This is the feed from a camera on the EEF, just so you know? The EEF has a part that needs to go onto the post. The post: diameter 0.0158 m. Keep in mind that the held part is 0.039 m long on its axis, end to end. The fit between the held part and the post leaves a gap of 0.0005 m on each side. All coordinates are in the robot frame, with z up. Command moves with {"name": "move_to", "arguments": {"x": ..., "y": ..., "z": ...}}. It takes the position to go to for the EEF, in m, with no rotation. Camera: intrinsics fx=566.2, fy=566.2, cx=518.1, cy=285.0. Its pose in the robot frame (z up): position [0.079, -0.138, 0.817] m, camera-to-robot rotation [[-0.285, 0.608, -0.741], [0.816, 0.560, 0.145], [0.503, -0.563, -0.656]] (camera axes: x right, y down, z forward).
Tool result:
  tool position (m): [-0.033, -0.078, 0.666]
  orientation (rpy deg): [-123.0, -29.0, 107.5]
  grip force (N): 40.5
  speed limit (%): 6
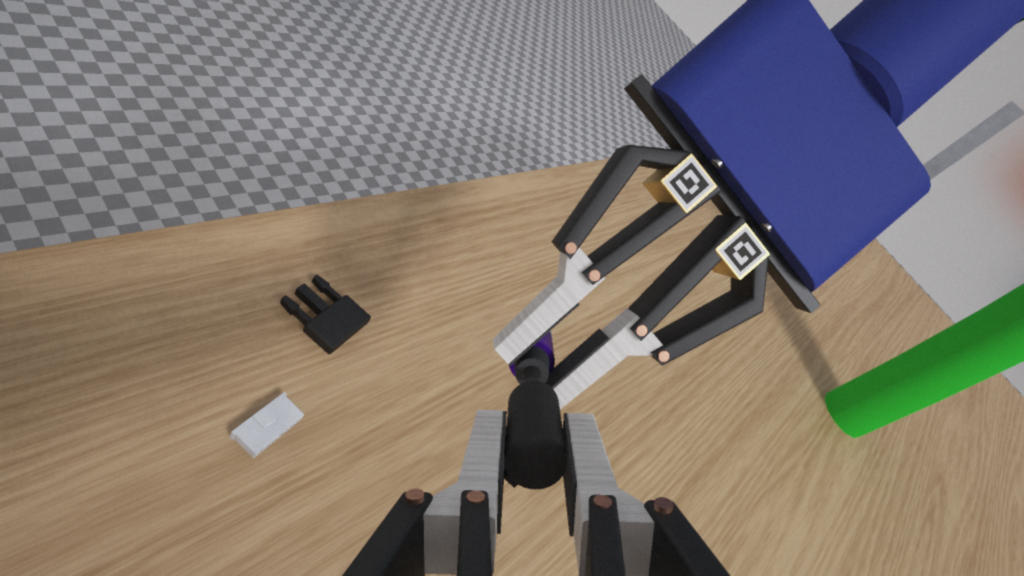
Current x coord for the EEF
-0.033
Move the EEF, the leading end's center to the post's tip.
{"name": "move_to", "arguments": {"x": -0.053, "y": -0.077, "z": 0.653}}
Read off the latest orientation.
[-123.0, -29.0, 107.5]
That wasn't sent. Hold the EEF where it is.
{"name": "move_to", "arguments": {"x": -0.033, "y": -0.078, "z": 0.666}}
